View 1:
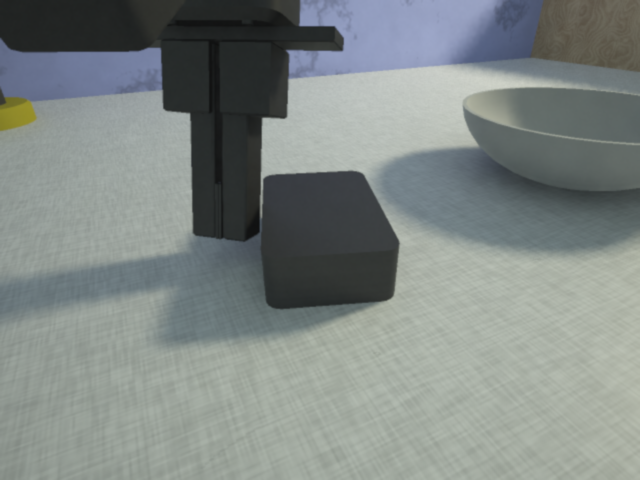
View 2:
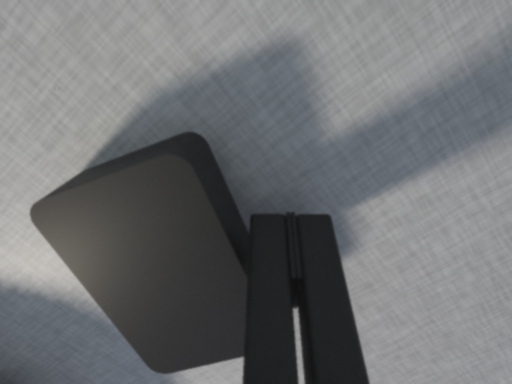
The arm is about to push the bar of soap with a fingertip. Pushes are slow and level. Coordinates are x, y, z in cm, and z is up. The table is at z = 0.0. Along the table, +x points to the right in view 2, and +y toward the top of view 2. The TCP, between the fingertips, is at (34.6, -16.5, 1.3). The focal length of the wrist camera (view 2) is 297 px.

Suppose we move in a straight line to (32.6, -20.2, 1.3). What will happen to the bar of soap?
It slides, and turns clockwise by about 30° (seen from above).

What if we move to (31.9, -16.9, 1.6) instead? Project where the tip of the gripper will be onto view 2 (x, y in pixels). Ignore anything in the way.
(218, 240)

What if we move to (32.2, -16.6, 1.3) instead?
(226, 229)
